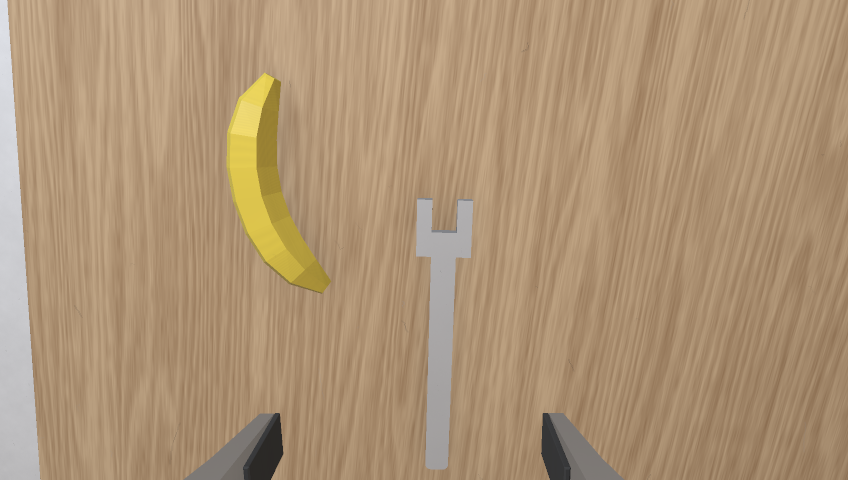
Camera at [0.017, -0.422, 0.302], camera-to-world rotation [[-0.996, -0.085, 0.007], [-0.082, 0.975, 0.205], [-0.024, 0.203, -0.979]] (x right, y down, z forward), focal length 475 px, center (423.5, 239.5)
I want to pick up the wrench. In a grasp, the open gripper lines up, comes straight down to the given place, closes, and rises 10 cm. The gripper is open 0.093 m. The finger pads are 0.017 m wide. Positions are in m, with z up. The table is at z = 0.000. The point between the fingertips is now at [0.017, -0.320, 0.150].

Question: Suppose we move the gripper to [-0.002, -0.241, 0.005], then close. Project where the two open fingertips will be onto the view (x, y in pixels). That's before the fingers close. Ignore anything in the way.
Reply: [373, 411] and [508, 411]

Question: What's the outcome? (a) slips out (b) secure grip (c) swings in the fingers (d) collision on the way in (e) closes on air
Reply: b
